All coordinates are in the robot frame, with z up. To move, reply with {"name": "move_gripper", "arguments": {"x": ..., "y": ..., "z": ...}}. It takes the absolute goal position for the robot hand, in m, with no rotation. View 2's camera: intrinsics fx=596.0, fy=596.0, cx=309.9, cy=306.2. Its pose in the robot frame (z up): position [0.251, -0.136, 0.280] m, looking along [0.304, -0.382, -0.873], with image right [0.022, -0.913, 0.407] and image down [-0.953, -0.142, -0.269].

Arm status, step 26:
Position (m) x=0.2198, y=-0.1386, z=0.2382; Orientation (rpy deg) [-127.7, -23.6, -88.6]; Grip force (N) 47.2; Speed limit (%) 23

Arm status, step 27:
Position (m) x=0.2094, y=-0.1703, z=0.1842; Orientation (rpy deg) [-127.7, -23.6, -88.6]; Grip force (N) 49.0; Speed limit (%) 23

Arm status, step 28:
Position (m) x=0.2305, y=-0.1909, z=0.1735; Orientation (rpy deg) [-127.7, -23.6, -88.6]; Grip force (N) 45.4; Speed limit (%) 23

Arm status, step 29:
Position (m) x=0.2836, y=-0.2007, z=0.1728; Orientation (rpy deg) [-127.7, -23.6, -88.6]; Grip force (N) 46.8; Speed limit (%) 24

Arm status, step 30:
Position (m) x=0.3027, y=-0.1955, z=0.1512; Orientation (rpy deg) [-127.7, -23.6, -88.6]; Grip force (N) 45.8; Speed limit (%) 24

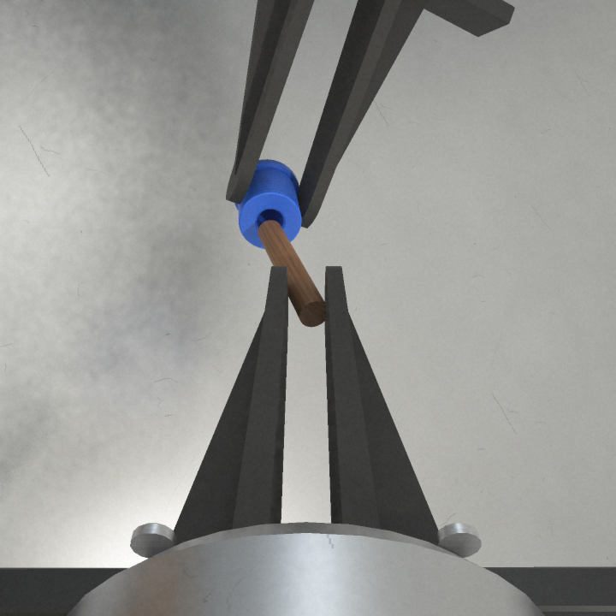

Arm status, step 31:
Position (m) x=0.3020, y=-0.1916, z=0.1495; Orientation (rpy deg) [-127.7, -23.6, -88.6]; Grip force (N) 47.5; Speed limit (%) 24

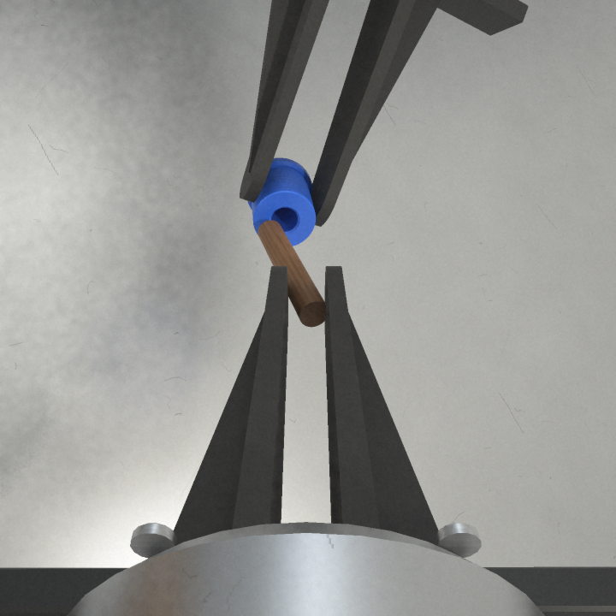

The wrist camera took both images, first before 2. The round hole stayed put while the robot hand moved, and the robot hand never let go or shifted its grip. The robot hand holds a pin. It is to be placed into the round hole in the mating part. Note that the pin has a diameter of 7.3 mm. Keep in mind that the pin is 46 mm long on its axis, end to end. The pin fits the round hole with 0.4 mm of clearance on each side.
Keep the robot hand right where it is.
{"name": "move_gripper", "arguments": {"x": 0.3020, "y": -0.1916, "z": 0.1495}}
